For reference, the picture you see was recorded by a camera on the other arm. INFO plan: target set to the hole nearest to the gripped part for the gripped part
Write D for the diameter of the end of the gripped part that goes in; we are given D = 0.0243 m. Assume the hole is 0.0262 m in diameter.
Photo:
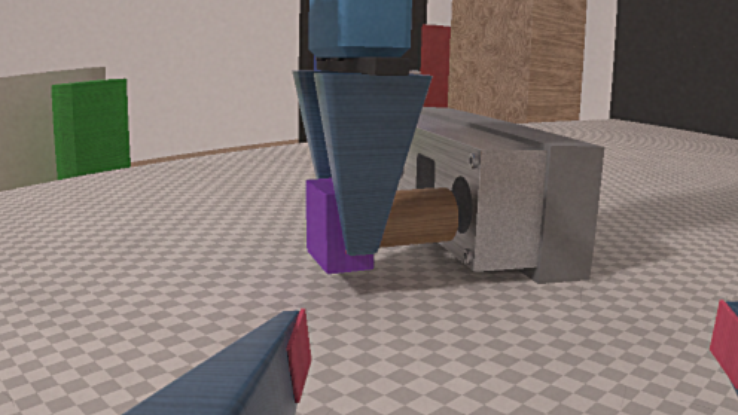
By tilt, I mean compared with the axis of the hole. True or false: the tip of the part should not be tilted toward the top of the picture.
True
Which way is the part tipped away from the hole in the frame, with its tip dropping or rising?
rising
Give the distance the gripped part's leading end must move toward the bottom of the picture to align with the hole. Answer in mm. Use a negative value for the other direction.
-4.1
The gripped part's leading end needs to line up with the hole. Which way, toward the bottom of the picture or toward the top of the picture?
Up
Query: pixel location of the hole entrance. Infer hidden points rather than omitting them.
x=460, y=204
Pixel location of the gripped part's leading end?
x=446, y=214
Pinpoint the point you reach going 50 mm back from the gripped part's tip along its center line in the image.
x=338, y=223
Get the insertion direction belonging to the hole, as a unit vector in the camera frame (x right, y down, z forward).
[0.95, -0.08, 0.31]
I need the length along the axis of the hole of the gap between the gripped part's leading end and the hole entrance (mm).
6.8 mm
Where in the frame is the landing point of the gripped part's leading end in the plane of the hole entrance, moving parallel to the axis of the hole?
x=460, y=213
